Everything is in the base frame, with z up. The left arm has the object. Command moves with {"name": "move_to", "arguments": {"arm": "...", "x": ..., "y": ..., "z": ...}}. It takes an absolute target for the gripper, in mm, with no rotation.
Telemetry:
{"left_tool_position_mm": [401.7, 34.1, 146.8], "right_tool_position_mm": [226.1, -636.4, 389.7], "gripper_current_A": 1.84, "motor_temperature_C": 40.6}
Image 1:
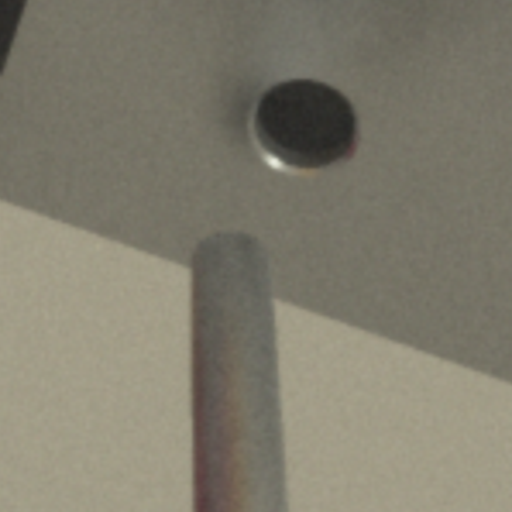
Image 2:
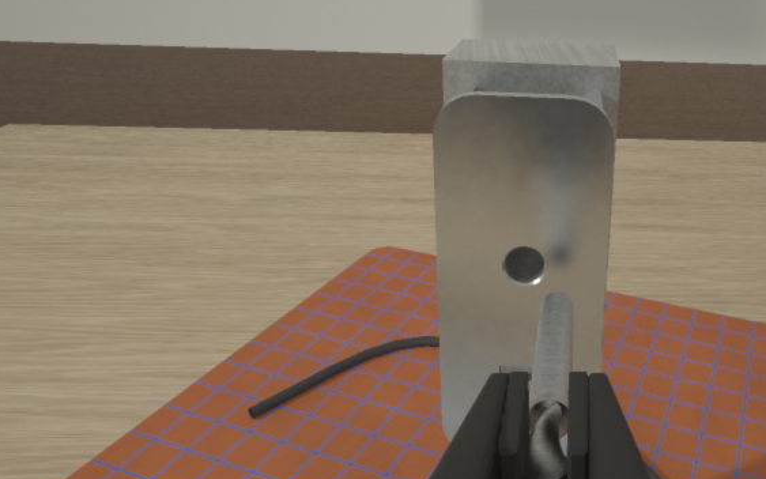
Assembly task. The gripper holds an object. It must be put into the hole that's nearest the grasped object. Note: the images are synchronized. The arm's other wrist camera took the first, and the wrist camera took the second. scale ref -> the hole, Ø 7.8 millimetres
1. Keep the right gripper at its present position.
{"name": "move_to", "arguments": {"arm": "right", "x": 226.1, "y": -636.4, "z": 389.7}}
